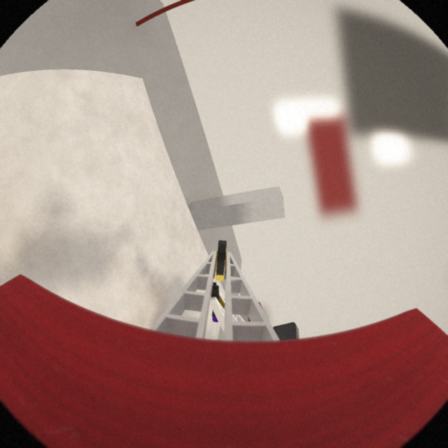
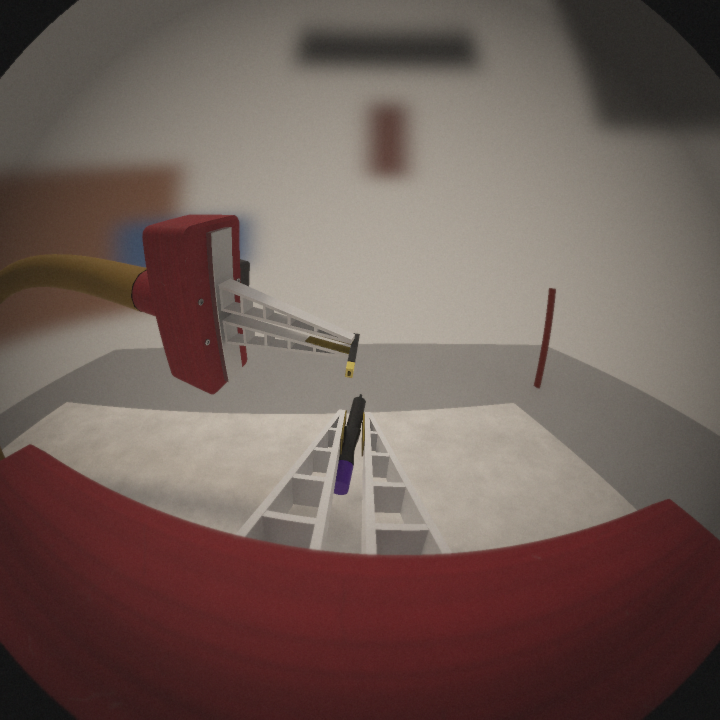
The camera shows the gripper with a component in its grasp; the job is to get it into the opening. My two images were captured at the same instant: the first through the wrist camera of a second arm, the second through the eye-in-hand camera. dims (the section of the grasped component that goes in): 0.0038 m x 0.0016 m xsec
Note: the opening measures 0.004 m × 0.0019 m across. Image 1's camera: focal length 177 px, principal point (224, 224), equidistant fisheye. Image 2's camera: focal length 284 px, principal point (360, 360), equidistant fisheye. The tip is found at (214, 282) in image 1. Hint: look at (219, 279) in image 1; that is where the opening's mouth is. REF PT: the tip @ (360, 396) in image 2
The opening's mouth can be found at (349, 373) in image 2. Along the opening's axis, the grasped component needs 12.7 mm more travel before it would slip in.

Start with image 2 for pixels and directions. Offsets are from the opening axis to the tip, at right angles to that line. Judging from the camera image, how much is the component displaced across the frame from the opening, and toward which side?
8 mm toward the right
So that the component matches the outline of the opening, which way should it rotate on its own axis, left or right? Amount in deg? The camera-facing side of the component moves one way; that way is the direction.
Unclear from this view: probably between 38° left and 8° right. I'd look again from closer, or from another side.
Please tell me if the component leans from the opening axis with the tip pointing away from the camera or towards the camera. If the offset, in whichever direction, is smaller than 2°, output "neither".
away
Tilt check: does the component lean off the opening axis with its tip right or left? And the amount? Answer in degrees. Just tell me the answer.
right, 4°
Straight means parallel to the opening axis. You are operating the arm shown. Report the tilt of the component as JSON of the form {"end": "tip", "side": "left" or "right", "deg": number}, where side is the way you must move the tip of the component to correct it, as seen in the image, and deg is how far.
{"end": "tip", "side": "left", "deg": 4}
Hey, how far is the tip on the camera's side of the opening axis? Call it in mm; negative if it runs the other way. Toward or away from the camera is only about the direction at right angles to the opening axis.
-5
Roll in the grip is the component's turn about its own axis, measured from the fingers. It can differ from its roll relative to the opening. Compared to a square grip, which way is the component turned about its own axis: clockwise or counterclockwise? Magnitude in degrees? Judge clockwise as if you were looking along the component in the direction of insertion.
Unclear from this view: somewhere between 35° clockwise and 10° counterclockwise. I'd look again from closer, or from another side.
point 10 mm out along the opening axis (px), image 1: (218, 286)
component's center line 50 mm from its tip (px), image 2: (343, 468)
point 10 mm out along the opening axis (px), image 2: (347, 384)
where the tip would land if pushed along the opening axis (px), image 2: (362, 381)
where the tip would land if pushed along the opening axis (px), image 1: (215, 273)
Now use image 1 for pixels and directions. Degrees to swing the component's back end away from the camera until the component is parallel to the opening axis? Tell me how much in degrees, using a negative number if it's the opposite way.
4
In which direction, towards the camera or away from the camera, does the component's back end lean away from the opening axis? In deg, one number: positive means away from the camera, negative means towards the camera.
-4
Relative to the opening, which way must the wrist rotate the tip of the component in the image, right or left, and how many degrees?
Right, 5 degrees
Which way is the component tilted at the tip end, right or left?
Left
